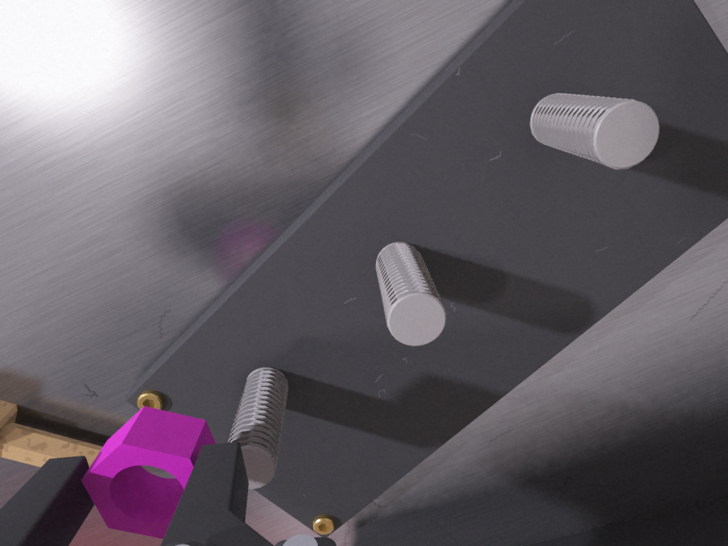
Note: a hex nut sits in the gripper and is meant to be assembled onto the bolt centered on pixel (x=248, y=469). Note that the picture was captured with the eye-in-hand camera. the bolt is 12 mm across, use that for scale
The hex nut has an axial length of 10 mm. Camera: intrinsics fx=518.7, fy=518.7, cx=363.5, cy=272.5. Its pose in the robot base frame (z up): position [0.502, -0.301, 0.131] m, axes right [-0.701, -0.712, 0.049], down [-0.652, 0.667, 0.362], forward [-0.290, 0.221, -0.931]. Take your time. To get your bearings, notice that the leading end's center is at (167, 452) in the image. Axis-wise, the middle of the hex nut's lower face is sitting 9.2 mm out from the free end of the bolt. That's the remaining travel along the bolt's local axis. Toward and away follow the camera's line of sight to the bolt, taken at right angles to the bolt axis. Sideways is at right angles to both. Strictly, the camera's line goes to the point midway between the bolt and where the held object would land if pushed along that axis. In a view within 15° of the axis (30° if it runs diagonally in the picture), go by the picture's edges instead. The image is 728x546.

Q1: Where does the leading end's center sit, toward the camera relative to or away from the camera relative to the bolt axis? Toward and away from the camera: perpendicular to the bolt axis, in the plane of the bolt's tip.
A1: toward
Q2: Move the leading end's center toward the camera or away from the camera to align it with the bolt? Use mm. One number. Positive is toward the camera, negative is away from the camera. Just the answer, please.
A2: -7.8
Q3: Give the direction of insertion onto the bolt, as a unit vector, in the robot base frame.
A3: [0.00, 0.00, -1.00]
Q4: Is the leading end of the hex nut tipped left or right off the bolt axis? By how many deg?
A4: right, 2°
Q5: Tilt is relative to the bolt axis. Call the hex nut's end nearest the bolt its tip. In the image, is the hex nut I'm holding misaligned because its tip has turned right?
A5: Yes
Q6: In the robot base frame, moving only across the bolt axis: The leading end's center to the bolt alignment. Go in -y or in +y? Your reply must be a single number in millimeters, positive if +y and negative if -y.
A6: 0.0
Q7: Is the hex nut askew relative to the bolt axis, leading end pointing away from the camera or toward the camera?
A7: toward
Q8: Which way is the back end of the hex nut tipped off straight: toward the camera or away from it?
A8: The back end is tipped away from the camera.
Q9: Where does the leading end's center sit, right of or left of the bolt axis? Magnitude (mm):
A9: left, 16.2 mm
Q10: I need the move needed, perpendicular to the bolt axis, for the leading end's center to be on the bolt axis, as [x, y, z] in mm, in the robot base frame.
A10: [-18.0, 0.0, 0.0]
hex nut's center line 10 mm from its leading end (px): (148, 493)
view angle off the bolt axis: 43°
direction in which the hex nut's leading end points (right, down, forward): [-0.01, -0.38, 0.93]
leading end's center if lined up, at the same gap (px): (241, 502)
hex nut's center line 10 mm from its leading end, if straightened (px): (150, 492)
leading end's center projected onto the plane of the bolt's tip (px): (181, 421)
